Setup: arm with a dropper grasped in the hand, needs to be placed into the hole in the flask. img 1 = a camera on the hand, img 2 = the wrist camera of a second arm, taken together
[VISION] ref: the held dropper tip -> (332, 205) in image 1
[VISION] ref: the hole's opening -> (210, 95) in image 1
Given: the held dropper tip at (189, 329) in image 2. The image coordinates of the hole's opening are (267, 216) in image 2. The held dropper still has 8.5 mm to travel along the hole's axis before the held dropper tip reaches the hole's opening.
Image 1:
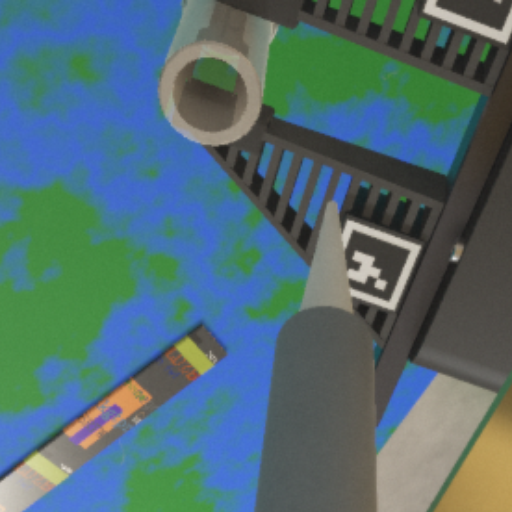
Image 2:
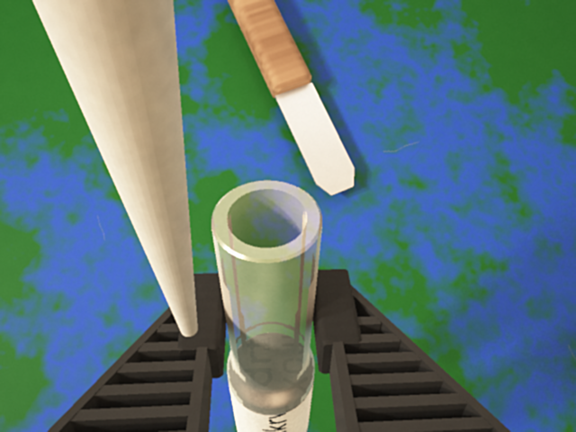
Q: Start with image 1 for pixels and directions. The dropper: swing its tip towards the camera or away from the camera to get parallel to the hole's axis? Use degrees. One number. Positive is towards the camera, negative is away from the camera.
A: 0

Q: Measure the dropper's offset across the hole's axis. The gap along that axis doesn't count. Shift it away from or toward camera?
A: Toward

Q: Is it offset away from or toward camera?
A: Away

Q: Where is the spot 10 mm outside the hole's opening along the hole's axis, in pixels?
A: (204, 117)

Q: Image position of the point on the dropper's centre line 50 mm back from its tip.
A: (323, 372)

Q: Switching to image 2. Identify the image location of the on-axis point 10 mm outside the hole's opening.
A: (265, 167)

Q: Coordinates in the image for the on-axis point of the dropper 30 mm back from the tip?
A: (122, 64)

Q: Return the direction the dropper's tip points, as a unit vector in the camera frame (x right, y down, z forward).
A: [-0.01, 0.70, 0.71]

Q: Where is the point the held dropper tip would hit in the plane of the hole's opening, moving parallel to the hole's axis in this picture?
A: (199, 365)

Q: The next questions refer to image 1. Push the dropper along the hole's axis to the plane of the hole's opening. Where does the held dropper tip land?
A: (331, 184)
